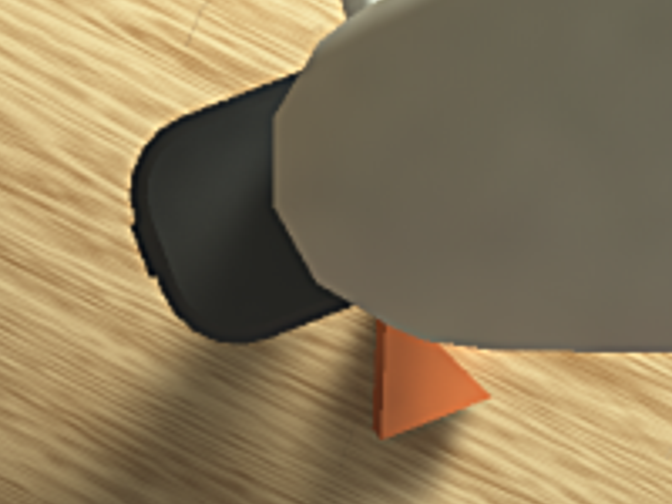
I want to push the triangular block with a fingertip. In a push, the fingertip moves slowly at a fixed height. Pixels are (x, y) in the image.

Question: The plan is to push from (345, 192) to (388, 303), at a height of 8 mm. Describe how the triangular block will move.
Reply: It slides along with almost no turn.
